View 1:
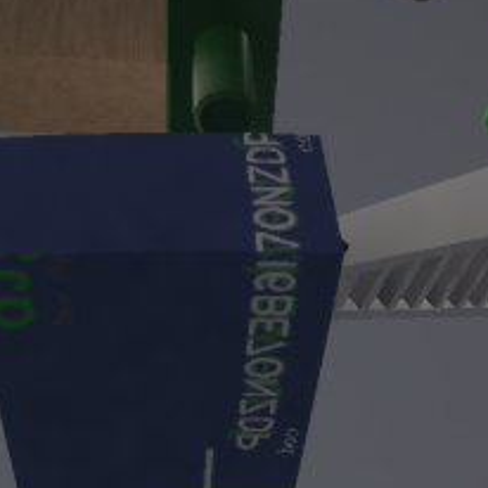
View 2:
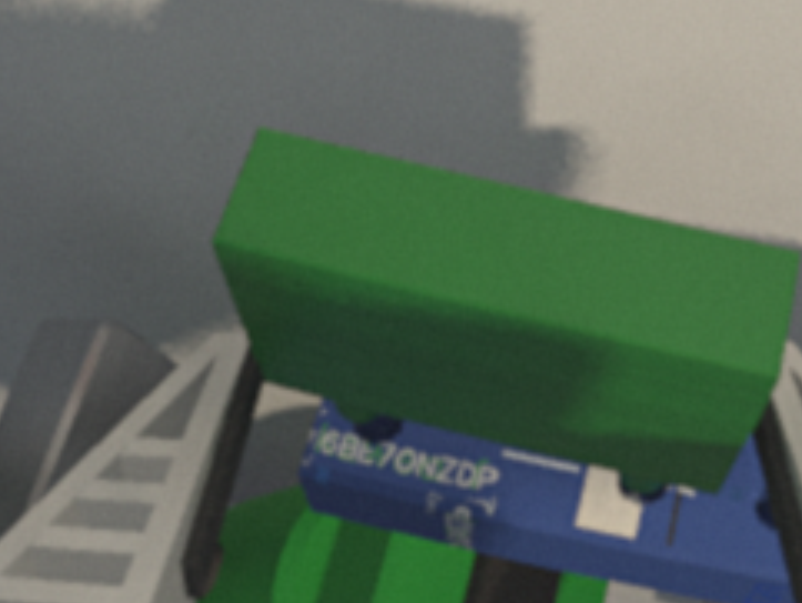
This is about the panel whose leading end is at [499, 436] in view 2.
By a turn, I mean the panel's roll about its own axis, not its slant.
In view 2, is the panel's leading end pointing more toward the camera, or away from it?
away
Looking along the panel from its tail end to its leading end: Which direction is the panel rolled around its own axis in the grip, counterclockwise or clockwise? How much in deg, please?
clockwise, 14°
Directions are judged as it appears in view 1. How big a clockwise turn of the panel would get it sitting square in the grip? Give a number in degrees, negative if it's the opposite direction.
14
